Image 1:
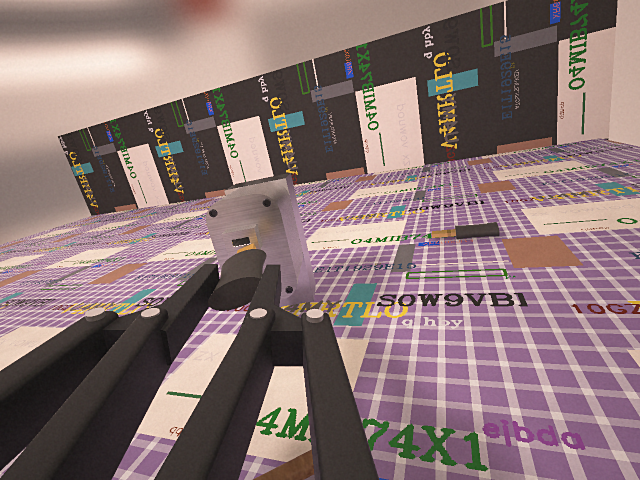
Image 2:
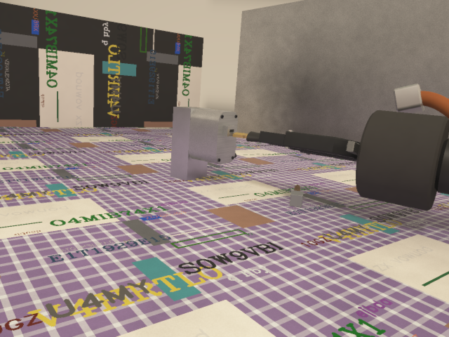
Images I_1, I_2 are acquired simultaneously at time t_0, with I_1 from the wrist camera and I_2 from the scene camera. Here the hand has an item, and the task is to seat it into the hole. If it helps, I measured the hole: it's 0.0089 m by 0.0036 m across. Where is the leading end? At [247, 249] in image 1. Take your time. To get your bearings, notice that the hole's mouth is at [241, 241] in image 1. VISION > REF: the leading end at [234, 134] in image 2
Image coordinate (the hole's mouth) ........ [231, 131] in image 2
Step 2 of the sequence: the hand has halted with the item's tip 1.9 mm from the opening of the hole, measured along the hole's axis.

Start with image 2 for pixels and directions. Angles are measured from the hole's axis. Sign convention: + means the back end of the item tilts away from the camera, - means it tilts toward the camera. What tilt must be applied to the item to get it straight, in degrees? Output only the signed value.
-9.5

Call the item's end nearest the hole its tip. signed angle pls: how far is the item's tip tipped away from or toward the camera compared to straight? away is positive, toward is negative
-9.5°

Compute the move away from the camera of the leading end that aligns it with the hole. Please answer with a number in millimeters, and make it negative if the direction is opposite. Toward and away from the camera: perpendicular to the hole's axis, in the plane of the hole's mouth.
-3.1

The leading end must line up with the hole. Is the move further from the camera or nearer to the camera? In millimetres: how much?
nearer, 3.1 mm

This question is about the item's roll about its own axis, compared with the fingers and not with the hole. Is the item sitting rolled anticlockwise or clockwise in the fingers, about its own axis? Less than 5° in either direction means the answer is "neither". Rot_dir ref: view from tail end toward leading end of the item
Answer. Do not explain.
anticlockwise

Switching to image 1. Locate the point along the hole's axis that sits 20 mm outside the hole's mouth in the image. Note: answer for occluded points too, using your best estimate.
[229, 256]

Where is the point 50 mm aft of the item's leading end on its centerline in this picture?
[236, 292]

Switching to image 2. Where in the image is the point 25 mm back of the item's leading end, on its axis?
[254, 137]

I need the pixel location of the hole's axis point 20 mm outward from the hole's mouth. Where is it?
[246, 133]

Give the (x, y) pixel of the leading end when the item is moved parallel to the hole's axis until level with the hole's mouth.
[232, 134]

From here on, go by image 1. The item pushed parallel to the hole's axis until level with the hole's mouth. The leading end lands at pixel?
[248, 248]
